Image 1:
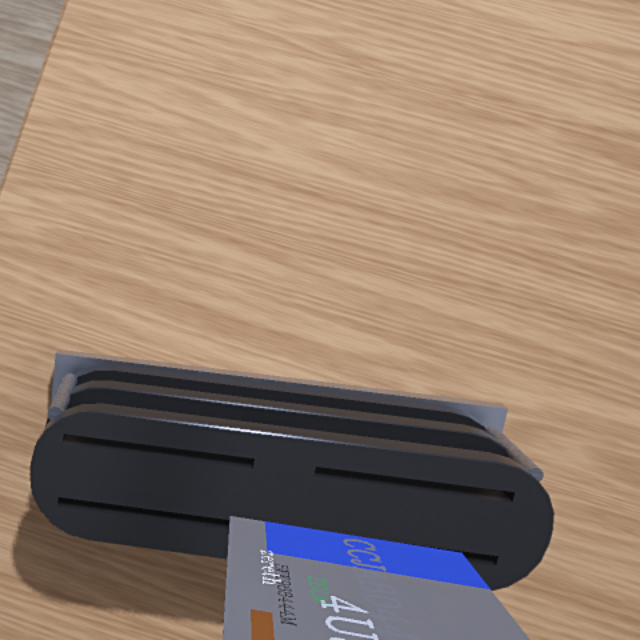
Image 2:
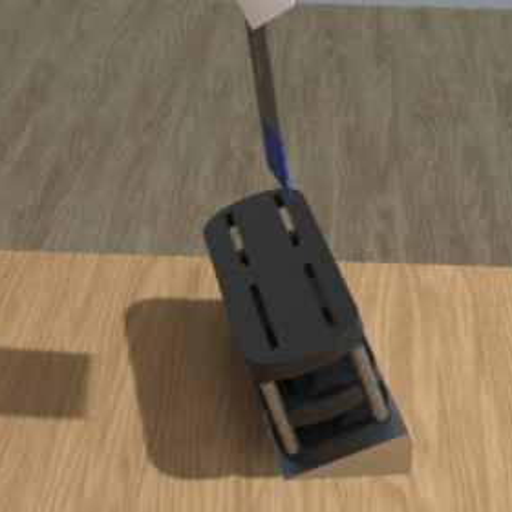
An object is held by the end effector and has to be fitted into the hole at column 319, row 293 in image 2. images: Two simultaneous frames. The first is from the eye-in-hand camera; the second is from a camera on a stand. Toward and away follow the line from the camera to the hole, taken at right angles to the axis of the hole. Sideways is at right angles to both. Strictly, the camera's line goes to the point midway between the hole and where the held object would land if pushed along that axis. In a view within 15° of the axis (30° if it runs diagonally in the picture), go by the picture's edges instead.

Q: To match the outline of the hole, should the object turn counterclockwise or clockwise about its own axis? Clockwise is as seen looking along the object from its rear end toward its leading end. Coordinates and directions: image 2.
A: Clockwise
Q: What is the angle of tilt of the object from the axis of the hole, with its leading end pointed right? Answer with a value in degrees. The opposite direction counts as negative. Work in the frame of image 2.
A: -12
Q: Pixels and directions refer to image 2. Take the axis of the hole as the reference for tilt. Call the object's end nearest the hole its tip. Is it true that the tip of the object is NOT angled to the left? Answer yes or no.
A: no
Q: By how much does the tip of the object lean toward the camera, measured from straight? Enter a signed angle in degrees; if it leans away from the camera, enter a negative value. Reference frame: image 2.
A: 7°
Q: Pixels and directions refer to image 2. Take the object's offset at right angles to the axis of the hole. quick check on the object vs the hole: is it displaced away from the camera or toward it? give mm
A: away from the camera, 28.1 mm
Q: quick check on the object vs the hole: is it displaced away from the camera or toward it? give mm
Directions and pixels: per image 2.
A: away from the camera, 28.1 mm
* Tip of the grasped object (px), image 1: [342, 535]
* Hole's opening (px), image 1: [413, 484]
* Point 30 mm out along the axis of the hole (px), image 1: [454, 547]
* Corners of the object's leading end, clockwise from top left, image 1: [235, 516], [455, 551], [454, 555], [235, 520]
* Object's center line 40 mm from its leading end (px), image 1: [373, 617]
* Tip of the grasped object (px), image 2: [278, 181]
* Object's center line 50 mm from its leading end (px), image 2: [257, 36]
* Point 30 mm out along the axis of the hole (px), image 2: [291, 217]
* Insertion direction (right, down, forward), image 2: [0.33, 0.78, 0.53]
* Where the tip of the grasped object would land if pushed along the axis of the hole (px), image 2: [308, 262]
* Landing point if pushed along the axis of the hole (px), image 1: [315, 468]
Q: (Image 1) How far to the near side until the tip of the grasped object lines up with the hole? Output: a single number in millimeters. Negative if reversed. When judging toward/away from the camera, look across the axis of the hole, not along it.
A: -16.8
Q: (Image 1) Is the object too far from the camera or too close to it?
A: Too close to the camera, by 16.8 mm.
